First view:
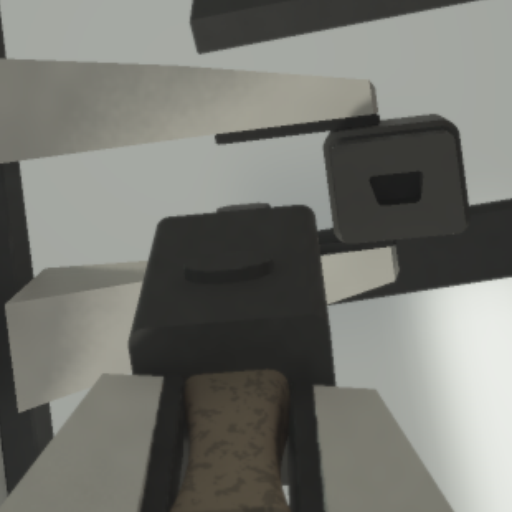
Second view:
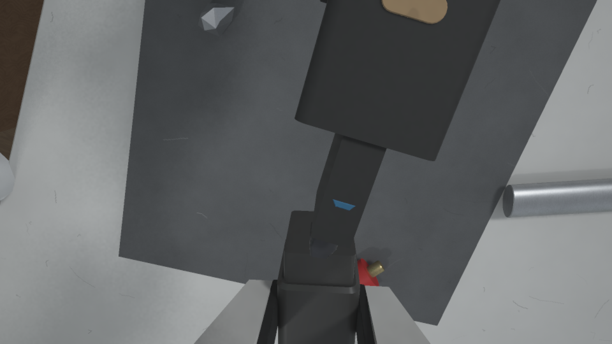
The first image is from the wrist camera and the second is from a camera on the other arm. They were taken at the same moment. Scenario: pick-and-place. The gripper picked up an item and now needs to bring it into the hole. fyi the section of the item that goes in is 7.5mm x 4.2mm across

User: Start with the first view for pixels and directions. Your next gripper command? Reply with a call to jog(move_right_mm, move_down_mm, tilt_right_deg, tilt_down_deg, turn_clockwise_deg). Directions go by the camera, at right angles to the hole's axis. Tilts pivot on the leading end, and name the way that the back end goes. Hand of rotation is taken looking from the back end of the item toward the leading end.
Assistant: jog(21.2, -2.7, -6, -14, -2)
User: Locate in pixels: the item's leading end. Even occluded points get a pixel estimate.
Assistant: x=244, y=213
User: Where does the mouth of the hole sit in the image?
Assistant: x=397, y=188
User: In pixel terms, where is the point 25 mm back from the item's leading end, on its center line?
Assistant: x=241, y=297
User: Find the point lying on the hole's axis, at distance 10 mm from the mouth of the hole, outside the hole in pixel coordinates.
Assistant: x=400, y=198
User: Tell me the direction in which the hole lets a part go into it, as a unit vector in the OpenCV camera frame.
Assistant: [0.18, -0.01, 0.98]
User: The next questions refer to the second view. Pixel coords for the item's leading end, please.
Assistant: x=319, y=250
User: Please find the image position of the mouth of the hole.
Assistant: x=320, y=230
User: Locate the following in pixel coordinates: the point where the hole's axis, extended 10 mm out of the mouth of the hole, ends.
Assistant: x=322, y=190
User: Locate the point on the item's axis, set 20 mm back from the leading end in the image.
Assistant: x=359, y=131
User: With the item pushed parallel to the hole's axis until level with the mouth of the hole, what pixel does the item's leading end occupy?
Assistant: x=317, y=297
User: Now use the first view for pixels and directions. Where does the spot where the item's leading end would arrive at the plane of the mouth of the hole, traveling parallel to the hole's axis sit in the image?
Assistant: x=252, y=203
